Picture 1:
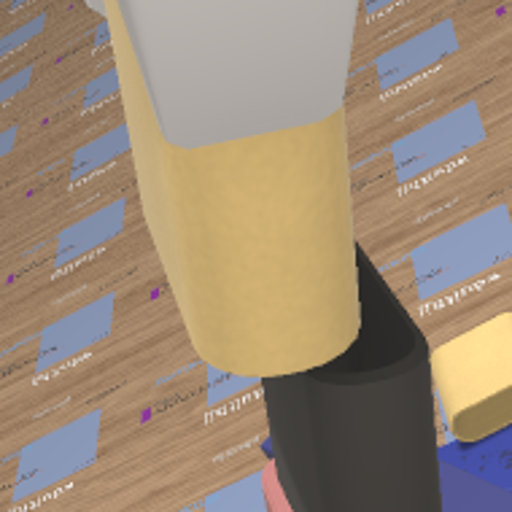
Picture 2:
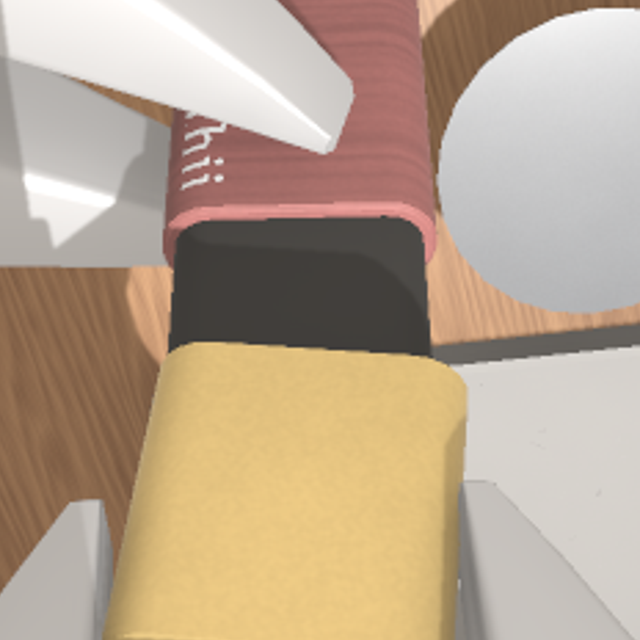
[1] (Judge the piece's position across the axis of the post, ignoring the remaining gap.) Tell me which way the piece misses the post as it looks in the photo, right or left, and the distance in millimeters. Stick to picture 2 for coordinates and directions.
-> Right, 1.4 millimeters
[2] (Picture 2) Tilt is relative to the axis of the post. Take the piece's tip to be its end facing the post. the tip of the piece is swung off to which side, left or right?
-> right
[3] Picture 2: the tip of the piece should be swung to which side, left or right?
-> left
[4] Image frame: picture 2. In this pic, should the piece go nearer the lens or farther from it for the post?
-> Farther
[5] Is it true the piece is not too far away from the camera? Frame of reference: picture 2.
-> Yes
